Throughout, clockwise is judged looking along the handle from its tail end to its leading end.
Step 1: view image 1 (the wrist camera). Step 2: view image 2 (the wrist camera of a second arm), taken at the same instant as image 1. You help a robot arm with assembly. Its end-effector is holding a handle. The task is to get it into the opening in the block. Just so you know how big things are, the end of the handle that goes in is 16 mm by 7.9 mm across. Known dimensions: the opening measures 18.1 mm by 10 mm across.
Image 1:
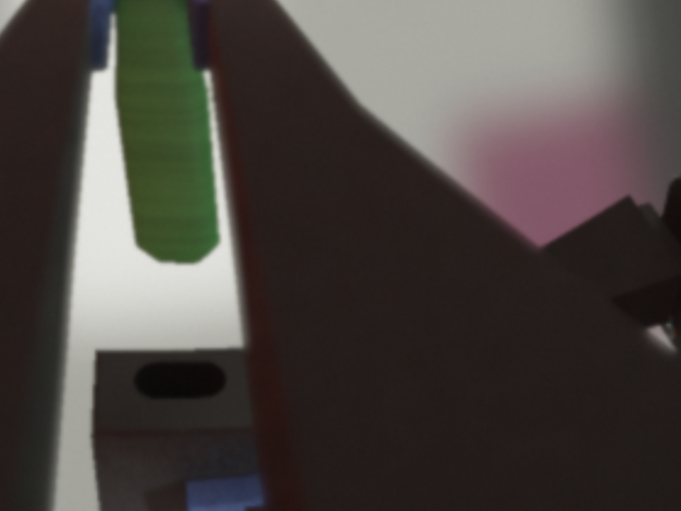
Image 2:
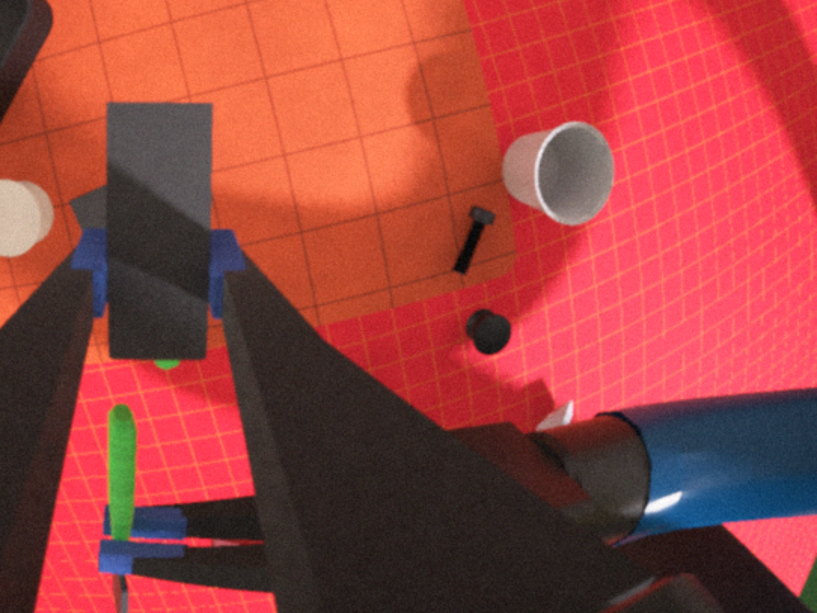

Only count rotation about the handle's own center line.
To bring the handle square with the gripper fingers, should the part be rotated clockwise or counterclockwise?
counterclockwise
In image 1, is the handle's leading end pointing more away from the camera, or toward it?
away
